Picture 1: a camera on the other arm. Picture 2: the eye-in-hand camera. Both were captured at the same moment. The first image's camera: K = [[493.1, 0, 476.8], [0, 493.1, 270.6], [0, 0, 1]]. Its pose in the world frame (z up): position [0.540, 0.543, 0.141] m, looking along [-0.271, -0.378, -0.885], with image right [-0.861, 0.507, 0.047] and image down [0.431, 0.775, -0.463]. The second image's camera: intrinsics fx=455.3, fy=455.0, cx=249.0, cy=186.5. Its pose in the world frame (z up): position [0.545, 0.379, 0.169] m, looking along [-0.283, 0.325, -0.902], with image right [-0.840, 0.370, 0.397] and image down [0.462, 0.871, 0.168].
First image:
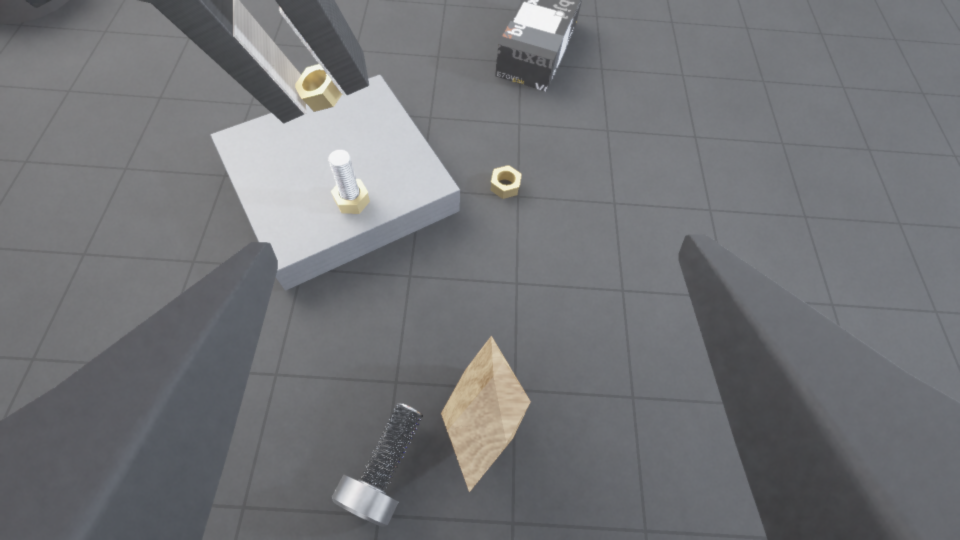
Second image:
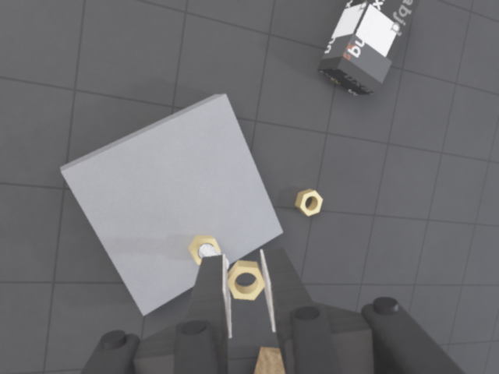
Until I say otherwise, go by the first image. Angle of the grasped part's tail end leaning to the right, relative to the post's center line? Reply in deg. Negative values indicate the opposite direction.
-20
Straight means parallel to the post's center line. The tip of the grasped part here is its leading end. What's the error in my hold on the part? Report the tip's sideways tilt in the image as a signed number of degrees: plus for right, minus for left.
20°
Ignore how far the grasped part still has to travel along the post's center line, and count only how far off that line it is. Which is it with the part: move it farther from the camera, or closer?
Move it closer to the camera, 2.9 mm.
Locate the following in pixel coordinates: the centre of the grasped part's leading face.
[326, 95]
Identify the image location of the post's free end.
[339, 157]
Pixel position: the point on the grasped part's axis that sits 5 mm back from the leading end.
[314, 80]
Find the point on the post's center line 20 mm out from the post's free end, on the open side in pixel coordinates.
[322, 102]
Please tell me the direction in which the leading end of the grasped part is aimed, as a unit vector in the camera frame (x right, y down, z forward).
[0.30, 0.38, 0.87]
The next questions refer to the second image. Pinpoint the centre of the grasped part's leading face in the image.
[245, 276]
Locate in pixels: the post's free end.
[221, 265]
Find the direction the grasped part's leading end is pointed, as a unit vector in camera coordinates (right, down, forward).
[-0.05, -0.21, 0.98]
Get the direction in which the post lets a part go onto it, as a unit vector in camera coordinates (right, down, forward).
[-0.40, -0.17, 0.90]
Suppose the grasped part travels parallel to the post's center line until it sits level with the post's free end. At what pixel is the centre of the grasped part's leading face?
[222, 256]
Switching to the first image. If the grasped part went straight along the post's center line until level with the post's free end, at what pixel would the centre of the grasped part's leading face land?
[341, 148]
